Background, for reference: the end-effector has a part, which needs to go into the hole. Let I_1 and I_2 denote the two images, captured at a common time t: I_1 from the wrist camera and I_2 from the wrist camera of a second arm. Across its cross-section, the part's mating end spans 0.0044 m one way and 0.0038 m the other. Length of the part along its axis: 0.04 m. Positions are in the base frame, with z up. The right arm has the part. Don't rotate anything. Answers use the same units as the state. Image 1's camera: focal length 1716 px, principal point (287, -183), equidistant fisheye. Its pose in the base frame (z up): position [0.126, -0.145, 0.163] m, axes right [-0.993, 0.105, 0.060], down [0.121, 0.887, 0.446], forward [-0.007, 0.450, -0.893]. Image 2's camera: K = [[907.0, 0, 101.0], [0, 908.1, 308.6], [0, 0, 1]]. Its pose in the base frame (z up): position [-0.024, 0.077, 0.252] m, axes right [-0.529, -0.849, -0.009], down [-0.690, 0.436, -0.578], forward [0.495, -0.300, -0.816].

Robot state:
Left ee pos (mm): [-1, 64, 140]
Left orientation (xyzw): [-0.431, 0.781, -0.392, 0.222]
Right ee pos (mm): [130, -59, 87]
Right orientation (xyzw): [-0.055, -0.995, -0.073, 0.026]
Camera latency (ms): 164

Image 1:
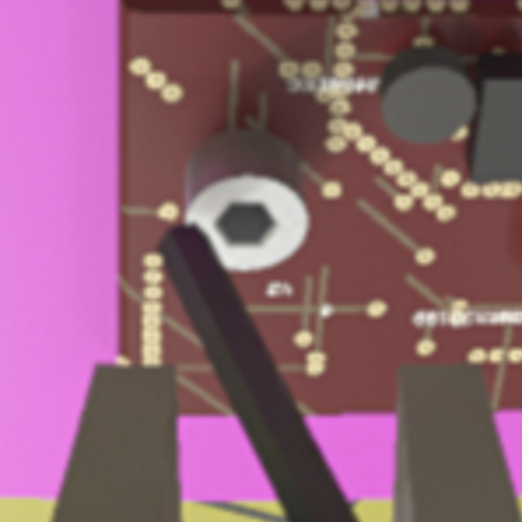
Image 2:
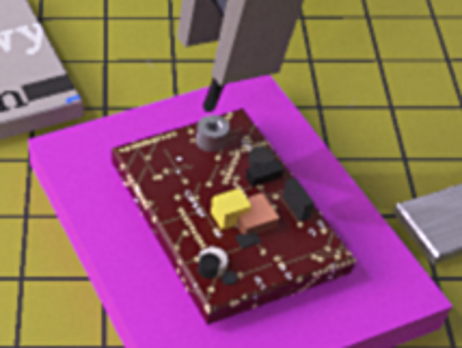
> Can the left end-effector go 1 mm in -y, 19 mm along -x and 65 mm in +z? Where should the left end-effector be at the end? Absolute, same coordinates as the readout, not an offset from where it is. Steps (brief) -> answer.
Now at [-1, 64, 140]
Move by [-19, -1, 65]
x: -1 - 19 = -20
y: 64 - 1 = 63
z: 140 + 65 = 205
=> [-20, 63, 205]

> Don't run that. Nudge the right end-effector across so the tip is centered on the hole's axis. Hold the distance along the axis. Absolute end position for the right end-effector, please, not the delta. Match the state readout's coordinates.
[125, -58, 87]
